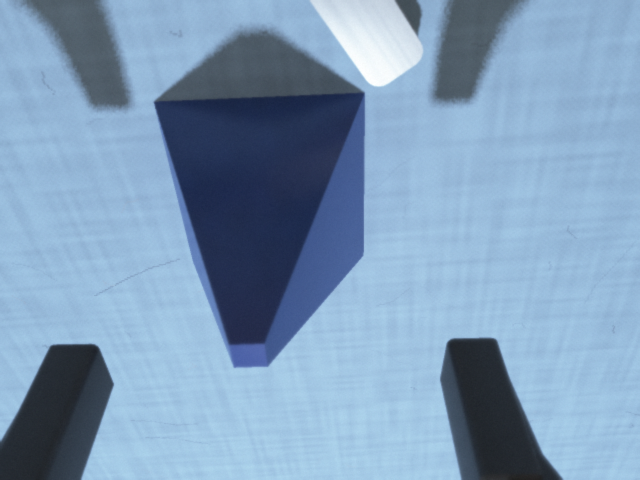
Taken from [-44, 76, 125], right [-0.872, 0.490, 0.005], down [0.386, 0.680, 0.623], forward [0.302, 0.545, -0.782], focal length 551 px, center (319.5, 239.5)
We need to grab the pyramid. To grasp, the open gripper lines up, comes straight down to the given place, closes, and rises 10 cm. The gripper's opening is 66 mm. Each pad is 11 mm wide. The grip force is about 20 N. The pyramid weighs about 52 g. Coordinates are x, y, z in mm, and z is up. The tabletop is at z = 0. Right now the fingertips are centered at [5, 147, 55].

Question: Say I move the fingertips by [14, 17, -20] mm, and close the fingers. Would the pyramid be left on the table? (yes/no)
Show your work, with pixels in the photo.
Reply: Open fingertips: [138, 358] and [402, 354]
Their height above the table: 36 mm
Way in: clear.
Between the pads: nothing. They close 10 mm to the side of it.
Answer: yes

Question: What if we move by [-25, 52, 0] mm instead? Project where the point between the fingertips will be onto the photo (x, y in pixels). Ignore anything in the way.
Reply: [482, 453]
